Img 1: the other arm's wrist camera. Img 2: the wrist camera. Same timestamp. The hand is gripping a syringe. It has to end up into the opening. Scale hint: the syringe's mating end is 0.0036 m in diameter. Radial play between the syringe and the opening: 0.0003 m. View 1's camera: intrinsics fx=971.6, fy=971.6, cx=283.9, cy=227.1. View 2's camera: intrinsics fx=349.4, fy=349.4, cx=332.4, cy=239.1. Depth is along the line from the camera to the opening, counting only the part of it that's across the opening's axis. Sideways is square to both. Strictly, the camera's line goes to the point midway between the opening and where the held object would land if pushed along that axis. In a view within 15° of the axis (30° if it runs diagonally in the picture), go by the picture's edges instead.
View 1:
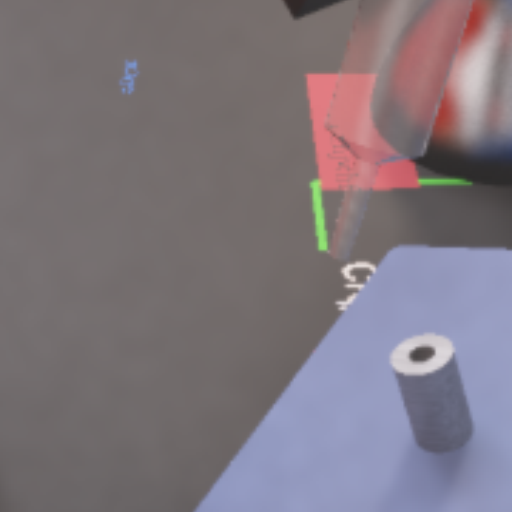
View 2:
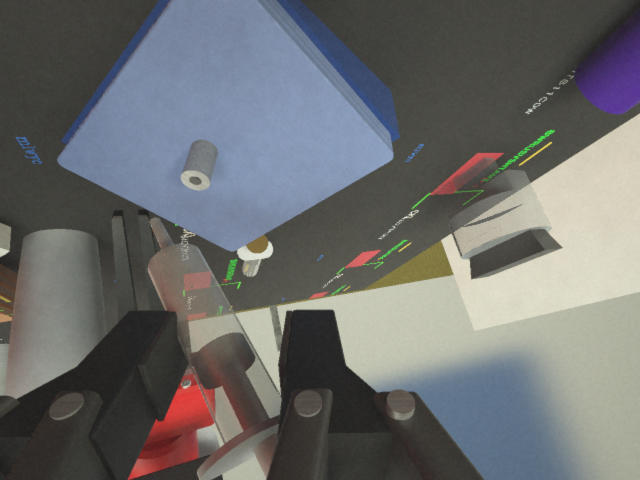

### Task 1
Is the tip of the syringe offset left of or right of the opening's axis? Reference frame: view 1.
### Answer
Left
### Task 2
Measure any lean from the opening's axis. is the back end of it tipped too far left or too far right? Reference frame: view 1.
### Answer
right
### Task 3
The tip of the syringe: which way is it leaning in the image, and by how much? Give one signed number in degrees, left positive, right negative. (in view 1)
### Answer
32°
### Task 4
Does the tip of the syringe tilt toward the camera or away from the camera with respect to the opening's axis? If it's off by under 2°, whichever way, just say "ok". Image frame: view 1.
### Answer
Toward
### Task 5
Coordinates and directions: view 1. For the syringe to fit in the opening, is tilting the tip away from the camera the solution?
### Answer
Yes
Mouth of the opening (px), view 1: (421, 354)
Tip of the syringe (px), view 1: (338, 256)
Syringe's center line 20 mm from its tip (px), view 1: (379, 122)
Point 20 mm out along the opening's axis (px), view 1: (390, 242)
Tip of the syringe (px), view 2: (154, 221)
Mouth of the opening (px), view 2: (195, 180)
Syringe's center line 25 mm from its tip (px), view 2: (185, 281)
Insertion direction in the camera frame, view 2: [-0.01, -0.82, 0.58]
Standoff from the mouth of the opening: 20 mm
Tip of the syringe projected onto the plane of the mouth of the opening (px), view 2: (171, 174)
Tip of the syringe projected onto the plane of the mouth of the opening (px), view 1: (372, 364)
